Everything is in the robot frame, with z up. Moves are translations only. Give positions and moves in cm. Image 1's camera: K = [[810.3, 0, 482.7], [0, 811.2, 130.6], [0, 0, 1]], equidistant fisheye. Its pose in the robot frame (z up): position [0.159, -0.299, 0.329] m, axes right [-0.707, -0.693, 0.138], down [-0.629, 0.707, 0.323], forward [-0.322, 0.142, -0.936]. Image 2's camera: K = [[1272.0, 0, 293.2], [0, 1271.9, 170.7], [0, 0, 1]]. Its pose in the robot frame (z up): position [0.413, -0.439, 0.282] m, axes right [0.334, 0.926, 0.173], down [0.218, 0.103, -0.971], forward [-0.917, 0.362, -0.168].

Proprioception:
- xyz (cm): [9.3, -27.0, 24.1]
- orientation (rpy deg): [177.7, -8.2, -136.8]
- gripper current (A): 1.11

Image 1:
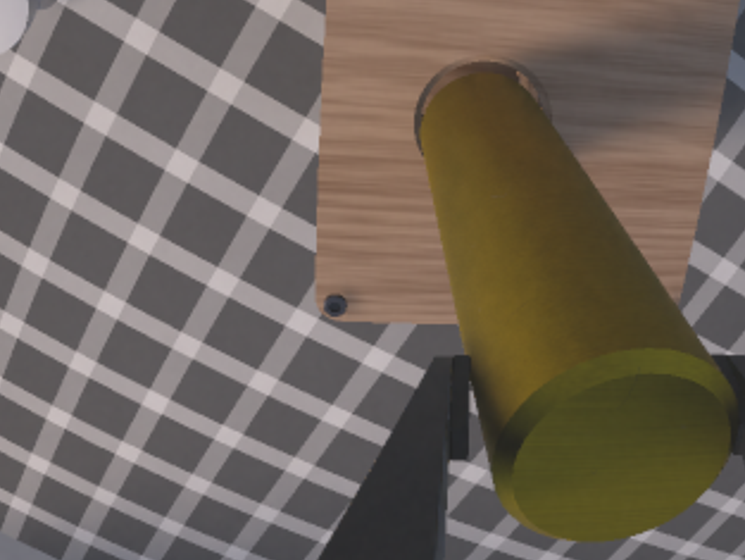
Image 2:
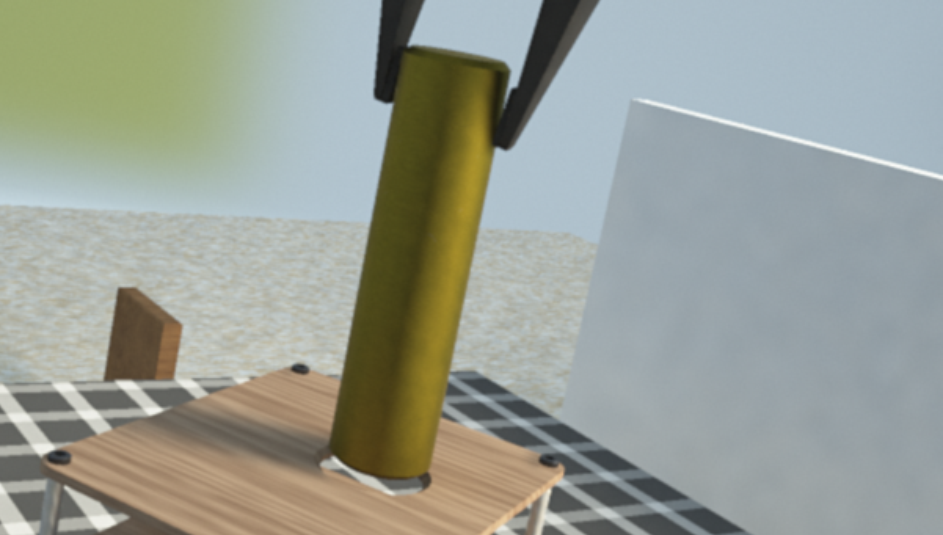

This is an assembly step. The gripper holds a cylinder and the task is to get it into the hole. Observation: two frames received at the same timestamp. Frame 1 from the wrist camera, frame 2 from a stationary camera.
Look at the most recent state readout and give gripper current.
1.11 A

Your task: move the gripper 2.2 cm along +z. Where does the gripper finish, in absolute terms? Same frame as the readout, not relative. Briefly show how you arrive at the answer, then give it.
Now at [9.3, -27.0, 24.1]
Move by [0.0, 0.0, 2.2]
x: 9.3 + 0.0 = 9.3
y: -27.0 + 0.0 = -27.0
z: 24.1 + 2.2 = 26.3
Answer: [9.3, -27.0, 26.3]

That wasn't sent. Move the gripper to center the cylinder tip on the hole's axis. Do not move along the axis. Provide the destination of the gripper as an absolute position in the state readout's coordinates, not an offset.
[9.3, -27.1, 24.1]
